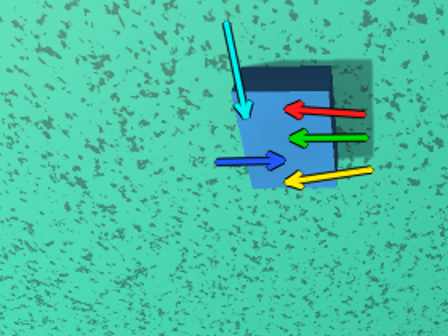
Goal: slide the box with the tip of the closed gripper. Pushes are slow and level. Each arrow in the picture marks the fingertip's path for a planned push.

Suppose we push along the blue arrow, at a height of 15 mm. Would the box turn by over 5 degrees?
Yes

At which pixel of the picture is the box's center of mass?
(290, 129)

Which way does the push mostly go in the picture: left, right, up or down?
right

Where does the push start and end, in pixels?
From (217, 162) to (282, 160)
